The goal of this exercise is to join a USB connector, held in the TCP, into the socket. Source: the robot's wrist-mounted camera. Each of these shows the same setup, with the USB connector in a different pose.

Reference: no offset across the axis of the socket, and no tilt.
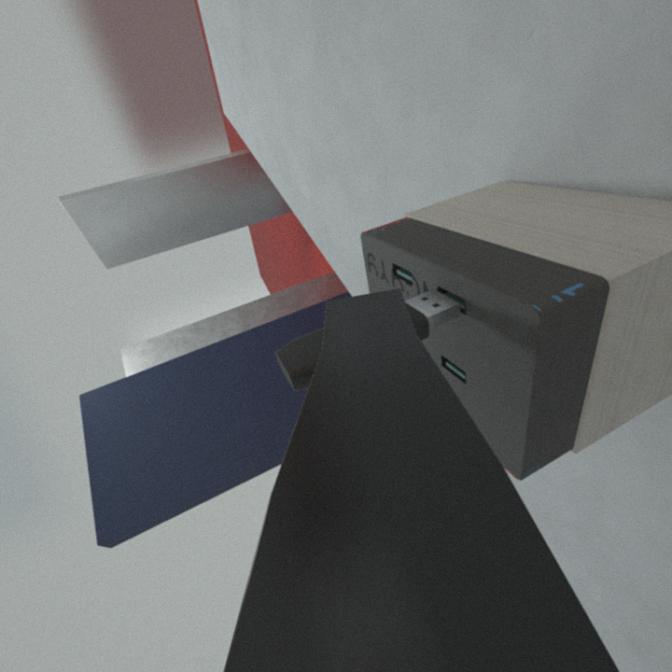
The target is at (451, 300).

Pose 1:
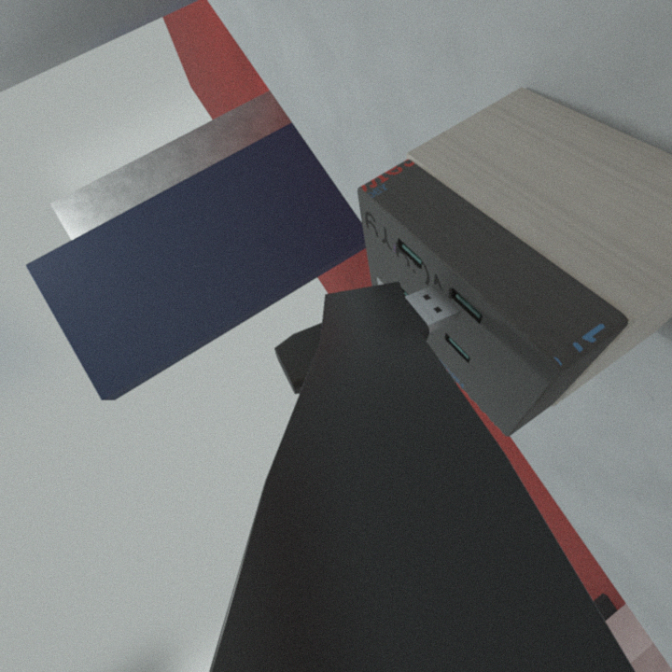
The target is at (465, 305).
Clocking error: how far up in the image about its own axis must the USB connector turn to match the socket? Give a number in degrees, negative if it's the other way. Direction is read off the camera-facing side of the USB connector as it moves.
-0.3
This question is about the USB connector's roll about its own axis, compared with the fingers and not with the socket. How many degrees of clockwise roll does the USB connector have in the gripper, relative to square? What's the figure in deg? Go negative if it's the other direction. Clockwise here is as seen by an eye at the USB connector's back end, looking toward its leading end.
23.4
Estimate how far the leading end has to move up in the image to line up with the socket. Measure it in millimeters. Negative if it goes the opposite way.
-4.0
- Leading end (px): (446, 301)
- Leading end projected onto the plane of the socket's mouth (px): (455, 296)

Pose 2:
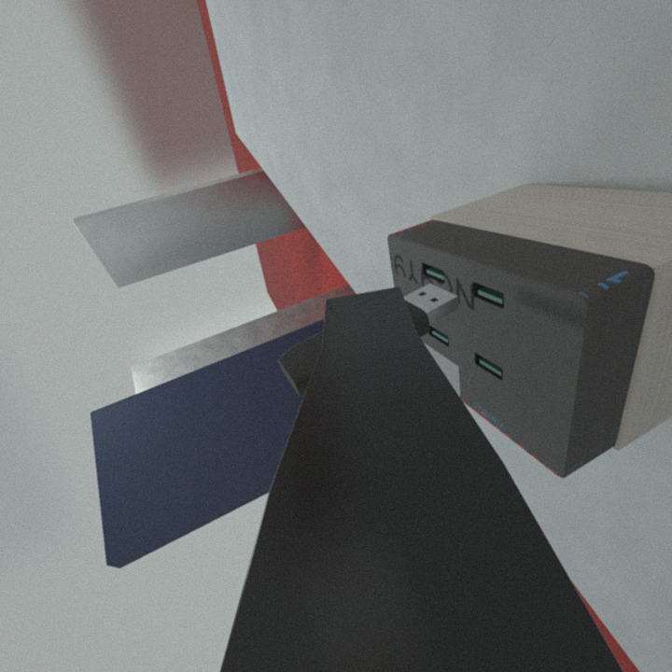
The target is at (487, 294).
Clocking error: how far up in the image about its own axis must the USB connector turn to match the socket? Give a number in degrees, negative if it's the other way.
2.8
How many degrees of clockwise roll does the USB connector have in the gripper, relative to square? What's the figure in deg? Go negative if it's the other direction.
-0.1
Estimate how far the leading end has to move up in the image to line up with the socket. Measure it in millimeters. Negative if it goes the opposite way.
-4.8
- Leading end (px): (444, 295)
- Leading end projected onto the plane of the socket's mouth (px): (476, 282)

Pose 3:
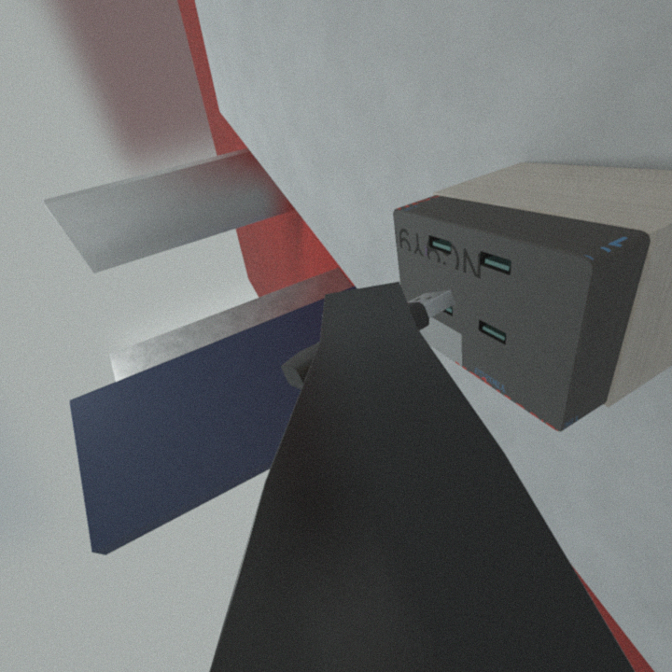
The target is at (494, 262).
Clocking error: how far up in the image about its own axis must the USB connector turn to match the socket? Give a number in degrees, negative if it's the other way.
-23.1
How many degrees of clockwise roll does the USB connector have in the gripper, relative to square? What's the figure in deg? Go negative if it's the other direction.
-23.1
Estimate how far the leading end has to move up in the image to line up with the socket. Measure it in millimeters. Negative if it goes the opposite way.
3.1
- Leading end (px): (439, 298)
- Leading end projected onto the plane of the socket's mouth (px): (495, 273)

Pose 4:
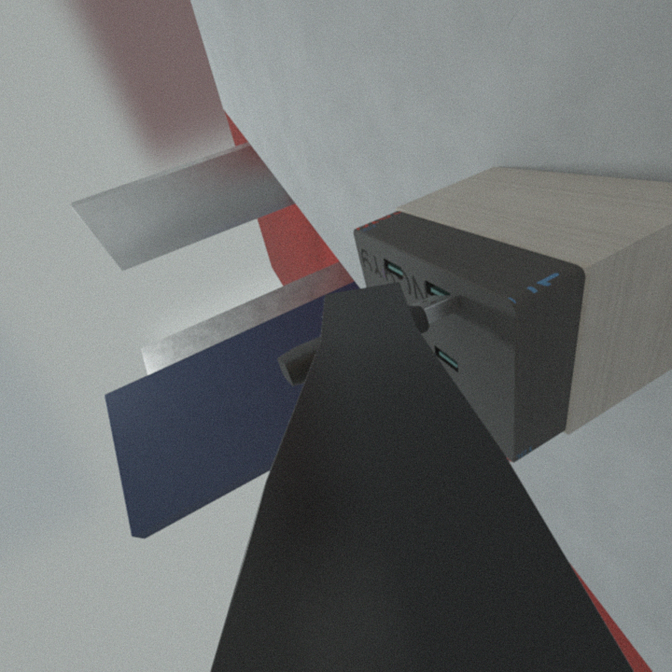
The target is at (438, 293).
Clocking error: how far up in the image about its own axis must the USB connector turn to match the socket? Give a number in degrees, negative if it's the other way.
-21.6
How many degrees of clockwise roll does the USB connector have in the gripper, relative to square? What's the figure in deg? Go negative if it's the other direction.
-21.6
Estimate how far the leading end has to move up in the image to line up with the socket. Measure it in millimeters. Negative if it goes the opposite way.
3.6
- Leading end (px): (446, 302)
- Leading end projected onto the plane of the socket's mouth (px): (449, 300)

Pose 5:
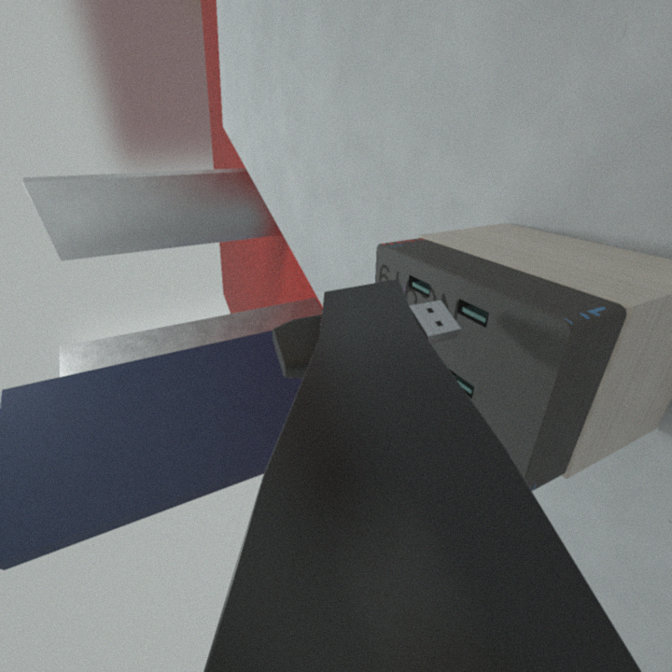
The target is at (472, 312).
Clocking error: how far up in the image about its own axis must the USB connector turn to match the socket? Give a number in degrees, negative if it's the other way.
22.8
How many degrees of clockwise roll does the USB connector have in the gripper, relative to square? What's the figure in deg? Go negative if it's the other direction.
21.9
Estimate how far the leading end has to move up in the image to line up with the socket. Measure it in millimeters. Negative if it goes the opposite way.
0.0
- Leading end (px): (448, 318)
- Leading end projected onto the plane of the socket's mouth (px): (471, 312)

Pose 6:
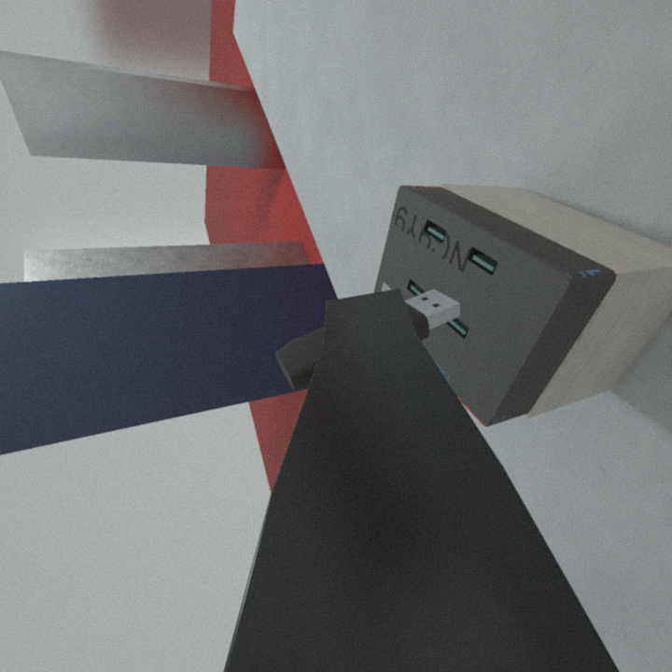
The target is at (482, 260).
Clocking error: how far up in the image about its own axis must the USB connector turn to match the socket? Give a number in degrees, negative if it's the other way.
-10.7
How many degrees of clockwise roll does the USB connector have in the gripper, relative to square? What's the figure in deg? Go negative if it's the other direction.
0.0
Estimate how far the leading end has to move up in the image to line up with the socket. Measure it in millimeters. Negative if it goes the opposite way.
11.7
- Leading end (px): (446, 302)
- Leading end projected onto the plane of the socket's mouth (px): (503, 294)

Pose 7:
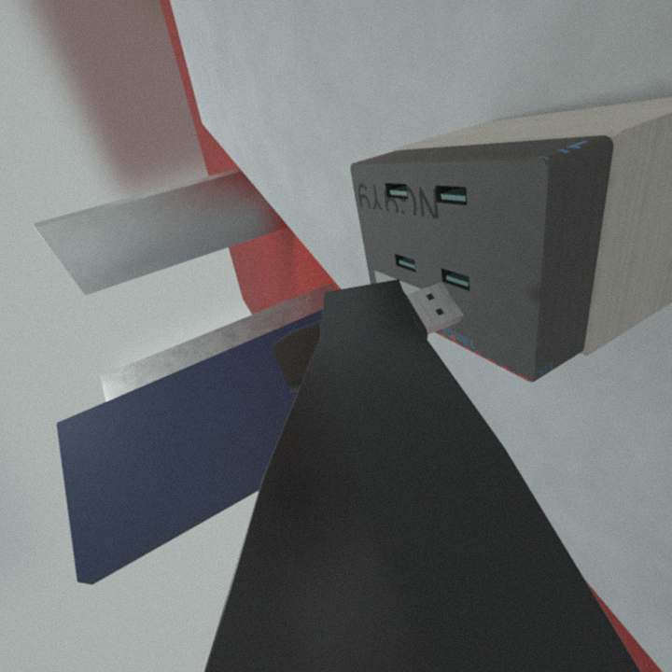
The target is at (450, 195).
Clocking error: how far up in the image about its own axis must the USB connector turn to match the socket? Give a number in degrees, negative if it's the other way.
34.0
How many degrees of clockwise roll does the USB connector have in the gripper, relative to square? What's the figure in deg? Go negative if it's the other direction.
31.4
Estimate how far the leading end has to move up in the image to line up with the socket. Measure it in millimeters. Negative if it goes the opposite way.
28.0
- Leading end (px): (451, 301)
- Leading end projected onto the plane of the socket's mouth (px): (482, 286)
